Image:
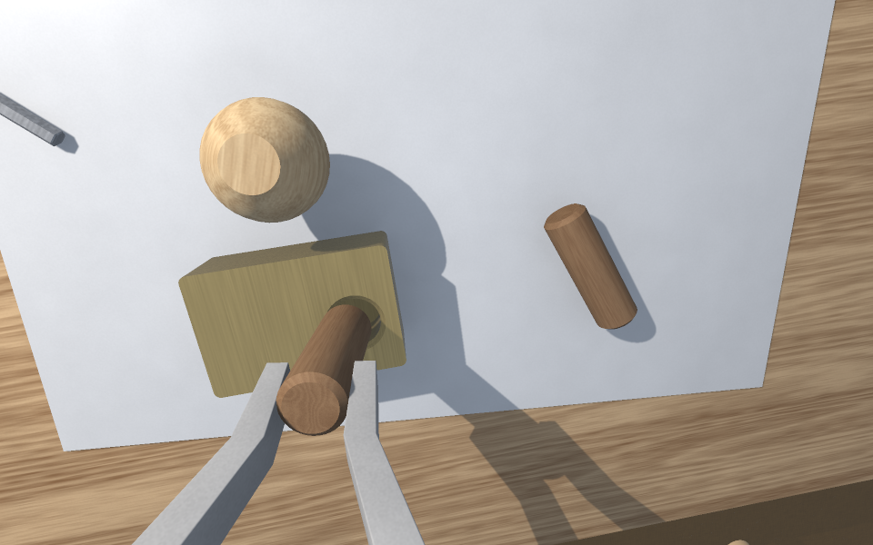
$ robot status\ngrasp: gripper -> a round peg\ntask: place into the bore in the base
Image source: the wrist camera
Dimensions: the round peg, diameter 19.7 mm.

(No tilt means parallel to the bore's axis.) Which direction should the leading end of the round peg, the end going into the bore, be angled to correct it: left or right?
left

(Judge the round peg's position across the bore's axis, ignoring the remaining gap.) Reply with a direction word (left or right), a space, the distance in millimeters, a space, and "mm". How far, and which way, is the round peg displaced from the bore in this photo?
left 3.0 mm

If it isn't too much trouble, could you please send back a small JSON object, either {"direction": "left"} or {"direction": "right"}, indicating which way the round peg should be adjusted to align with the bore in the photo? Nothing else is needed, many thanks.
{"direction": "right"}

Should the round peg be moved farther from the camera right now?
No

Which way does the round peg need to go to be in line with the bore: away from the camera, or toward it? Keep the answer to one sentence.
It needs to go toward the camera.

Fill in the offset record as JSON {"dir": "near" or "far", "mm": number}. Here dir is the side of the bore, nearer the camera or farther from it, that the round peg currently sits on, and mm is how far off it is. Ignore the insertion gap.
{"dir": "far", "mm": 1.2}
